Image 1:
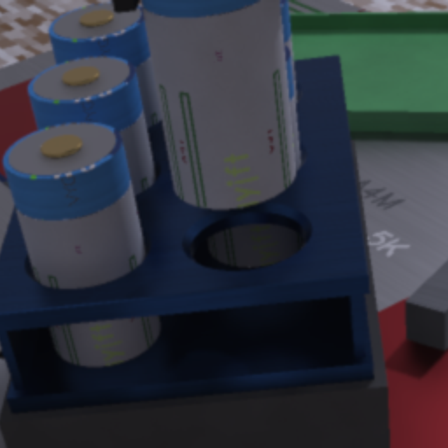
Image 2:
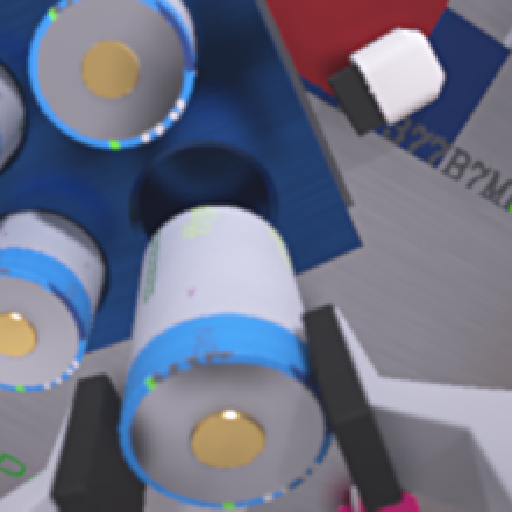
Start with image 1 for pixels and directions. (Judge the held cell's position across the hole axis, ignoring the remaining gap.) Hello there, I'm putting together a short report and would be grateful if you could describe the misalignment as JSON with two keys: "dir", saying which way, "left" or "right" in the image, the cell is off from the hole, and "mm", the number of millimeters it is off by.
{"dir": "left", "mm": 1}
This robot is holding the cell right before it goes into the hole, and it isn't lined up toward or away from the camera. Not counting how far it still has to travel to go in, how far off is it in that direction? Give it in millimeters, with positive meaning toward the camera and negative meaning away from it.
+7 mm
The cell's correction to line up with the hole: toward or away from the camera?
Away
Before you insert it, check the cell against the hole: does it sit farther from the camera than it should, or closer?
Closer
